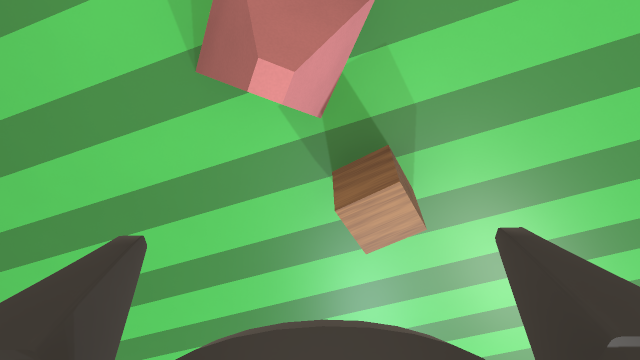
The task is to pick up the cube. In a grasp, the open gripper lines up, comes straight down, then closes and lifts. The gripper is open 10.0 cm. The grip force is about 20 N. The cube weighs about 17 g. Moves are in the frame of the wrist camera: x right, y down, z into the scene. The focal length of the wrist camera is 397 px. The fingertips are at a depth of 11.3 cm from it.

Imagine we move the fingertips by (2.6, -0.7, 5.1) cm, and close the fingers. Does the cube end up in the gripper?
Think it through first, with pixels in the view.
Open fingertips: (262, 205) and (504, 200)
Their height above the table: 3.5 cm
Way in: clear.
Between the pads: nothing. They close 0.5 cm short of it.
Answer: No.

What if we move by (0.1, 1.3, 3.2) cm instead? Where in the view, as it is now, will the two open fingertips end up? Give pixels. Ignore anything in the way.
(186, 262) and (460, 256)

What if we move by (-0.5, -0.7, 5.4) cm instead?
(190, 204) and (427, 199)

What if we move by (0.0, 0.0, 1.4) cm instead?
(165, 233) and (476, 227)

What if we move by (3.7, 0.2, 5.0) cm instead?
(289, 226) and (532, 221)

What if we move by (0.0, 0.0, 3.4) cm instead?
(185, 226) and (455, 220)

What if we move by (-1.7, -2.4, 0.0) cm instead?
(86, 154) and (437, 147)

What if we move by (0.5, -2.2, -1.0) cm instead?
(146, 162) and (530, 154)
